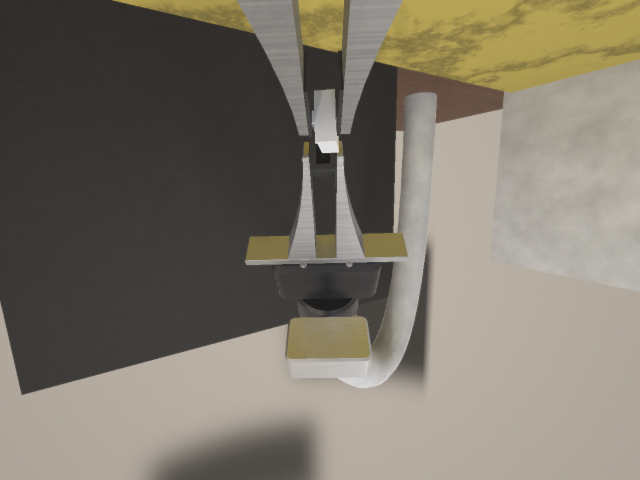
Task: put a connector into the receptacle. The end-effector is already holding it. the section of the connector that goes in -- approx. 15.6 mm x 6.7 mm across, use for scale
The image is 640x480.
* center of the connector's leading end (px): (330, 133)
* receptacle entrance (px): (322, 147)
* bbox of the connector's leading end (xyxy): [321, 113, 338, 153]
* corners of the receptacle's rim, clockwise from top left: (315, 131), (329, 131), (330, 163), (316, 163)
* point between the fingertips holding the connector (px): (324, 119)
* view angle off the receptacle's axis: 14°
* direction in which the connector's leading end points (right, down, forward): [0.12, -0.05, 0.99]
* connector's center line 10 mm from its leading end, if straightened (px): (330, 125)
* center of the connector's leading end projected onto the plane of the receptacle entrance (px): (329, 151)
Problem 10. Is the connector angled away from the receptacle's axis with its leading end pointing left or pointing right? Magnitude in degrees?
6° right
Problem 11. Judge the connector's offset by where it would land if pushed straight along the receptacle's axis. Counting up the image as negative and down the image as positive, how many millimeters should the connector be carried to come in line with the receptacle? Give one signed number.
-1.8 mm
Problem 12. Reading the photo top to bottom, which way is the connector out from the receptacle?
Toward the bottom
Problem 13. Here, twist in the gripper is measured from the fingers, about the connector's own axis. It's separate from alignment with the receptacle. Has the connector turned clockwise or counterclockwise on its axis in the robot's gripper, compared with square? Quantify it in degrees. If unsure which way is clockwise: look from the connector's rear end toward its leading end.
0°
